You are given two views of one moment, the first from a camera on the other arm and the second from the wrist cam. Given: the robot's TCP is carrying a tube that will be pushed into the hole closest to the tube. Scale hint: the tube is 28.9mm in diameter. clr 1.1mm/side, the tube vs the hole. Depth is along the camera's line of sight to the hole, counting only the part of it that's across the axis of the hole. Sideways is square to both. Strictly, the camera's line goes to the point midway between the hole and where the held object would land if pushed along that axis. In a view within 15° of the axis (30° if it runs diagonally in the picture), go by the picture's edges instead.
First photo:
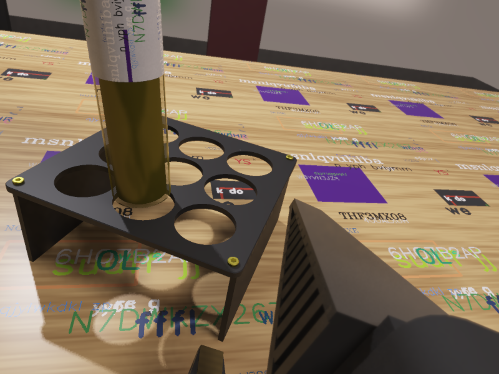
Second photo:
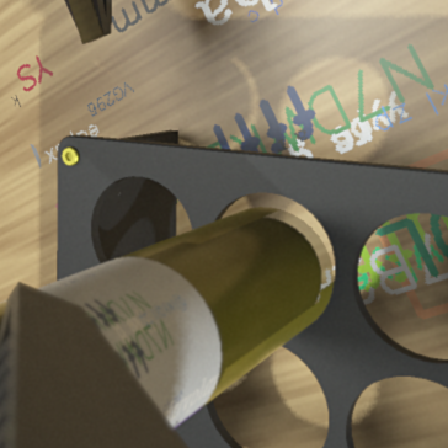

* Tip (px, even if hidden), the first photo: (142, 192)
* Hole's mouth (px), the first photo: (144, 200)
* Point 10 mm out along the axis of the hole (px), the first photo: (144, 184)
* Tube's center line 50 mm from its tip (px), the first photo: (132, 98)
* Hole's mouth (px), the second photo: (267, 259)
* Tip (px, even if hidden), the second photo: (269, 269)
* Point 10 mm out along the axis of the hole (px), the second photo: (247, 267)
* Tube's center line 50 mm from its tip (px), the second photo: (171, 323)
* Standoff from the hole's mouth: 3.4 mm
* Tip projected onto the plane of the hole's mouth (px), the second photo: (276, 266)
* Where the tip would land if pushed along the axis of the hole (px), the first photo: (142, 198)
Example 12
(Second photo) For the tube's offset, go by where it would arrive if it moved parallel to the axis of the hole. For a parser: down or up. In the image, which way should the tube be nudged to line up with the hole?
up
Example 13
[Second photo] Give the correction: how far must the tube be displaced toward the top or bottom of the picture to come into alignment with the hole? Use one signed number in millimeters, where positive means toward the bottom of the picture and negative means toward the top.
-2.2 mm
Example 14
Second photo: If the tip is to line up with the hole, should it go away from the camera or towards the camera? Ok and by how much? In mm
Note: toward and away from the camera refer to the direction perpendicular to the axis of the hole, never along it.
Away, 1.0 mm
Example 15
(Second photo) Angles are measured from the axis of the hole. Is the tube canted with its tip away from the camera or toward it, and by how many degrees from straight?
Tip away from the camera, 5°
